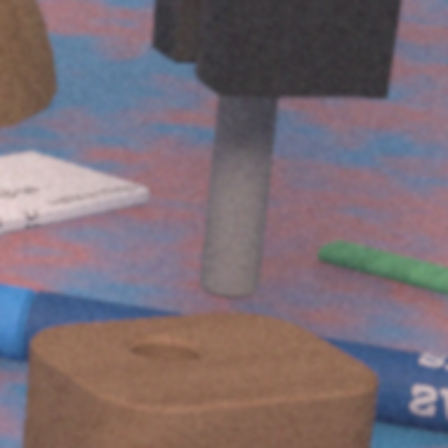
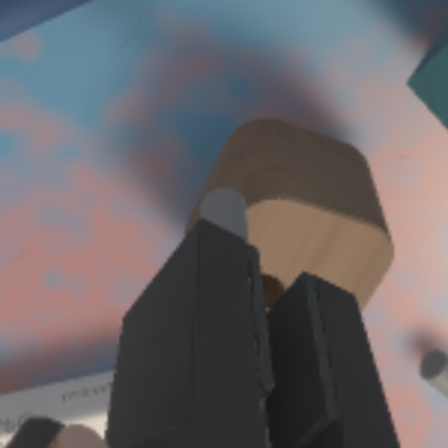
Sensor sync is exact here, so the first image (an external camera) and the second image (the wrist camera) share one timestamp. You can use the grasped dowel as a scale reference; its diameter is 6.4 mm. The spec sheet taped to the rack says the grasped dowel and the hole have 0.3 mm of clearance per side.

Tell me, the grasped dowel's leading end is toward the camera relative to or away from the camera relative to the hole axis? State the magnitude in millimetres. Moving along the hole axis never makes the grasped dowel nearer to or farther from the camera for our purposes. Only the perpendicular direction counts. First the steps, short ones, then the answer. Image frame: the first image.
The first image: tip at (228, 290), hole at (166, 348)
The second image: tip at (223, 204), hole at (262, 294)
Let g be the gap along the axis, d the offset away from the first image's camera, and s the offset to the right in the first image
s ≈ 5.9 mm
In the first image it looks 6.8 mm out along the axis: 0.95 g + 0.31 d = 6.8
In the second image it looks -13.4 mm out along the axis: 0.65 g - 0.65 d - 0.38 s = -13.4
Solving: g = 1.2 mm, d = 18.3 mm
Answer: away, 18.3 mm
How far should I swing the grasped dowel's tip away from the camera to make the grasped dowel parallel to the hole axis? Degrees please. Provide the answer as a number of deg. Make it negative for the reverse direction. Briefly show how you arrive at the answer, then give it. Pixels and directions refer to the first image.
Tip at (228, 290)
20 mm back along its center line: (247, 109)
If it were straight, that would be at (247, 109)
The difference has a component of 0.0 px away from the camera
At about 2.13 px/mm, that's 0.0 / 2.13 = 0.0 mm
Its tail end leans asin(0.0 / 20) = 0° that way
Answer: 0
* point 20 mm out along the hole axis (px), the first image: (184, 157)
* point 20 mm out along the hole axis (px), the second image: (272, 389)
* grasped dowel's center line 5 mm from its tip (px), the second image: (224, 224)
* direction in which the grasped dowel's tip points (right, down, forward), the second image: [0.00, -0.51, 0.86]
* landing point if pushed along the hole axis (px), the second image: (223, 199)
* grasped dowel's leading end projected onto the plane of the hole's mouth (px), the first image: (227, 301)
